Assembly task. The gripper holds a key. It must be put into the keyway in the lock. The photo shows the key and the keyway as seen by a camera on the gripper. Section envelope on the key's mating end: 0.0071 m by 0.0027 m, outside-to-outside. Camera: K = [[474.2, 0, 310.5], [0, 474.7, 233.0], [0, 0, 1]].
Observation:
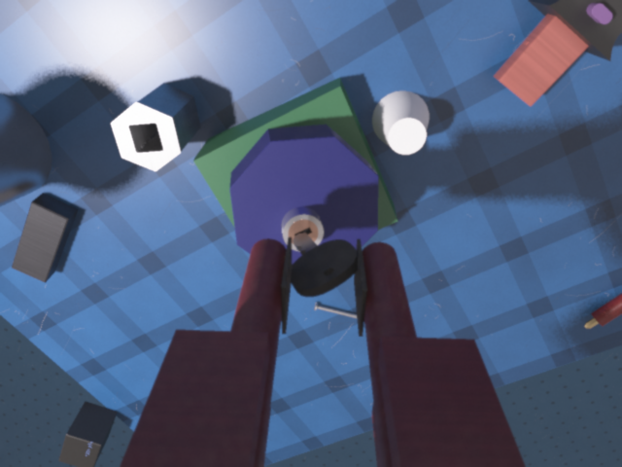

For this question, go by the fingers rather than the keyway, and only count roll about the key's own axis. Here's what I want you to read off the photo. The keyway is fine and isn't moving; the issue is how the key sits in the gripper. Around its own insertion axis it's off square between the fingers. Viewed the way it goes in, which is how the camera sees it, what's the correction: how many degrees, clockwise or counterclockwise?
28 degrees clockwise

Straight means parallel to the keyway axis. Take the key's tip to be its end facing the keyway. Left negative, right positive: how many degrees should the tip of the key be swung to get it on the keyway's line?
12°

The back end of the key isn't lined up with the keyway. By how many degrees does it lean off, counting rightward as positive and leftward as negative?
+12°

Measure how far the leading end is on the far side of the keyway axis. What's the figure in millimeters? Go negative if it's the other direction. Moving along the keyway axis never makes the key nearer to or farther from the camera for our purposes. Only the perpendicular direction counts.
+1

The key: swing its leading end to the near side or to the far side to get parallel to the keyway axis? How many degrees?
Near side, 3°
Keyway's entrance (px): [303, 233]
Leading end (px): [298, 237]
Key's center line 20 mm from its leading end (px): [313, 254]
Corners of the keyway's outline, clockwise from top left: [293, 234], [309, 226], [312, 232], [297, 239]
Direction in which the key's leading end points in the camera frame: [-0.31, -0.33, 0.89]
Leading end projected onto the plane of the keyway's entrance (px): [297, 236]
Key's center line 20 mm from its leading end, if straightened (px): [303, 259]
